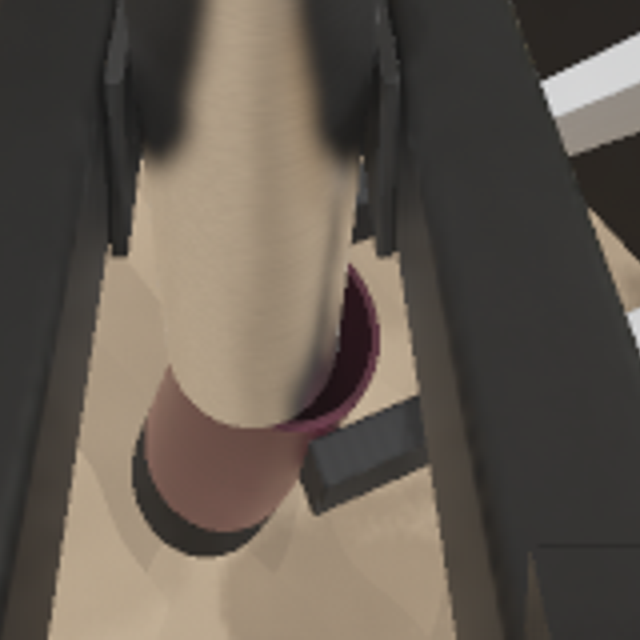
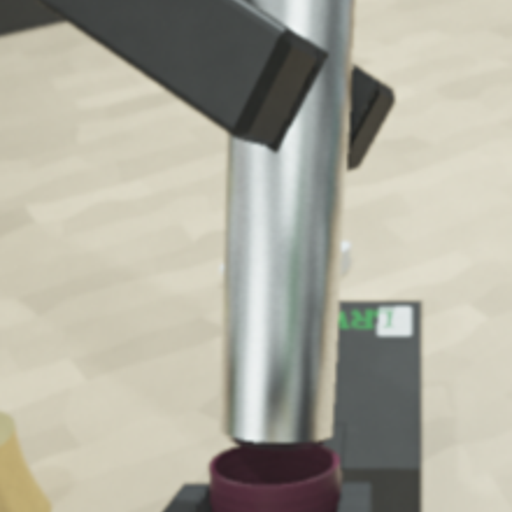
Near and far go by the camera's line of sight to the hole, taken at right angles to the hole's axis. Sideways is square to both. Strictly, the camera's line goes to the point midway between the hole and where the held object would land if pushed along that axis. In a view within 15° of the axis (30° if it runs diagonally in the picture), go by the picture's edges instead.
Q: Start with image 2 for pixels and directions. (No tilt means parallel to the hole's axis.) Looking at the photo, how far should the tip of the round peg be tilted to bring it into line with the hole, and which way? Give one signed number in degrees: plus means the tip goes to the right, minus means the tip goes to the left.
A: 5°
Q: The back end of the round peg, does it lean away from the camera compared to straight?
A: Yes
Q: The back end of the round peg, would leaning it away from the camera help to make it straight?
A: No
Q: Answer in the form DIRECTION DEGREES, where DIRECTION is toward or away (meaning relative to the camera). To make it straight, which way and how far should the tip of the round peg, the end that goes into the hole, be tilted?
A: away 9
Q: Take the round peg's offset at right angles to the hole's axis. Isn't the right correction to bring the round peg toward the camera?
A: Yes
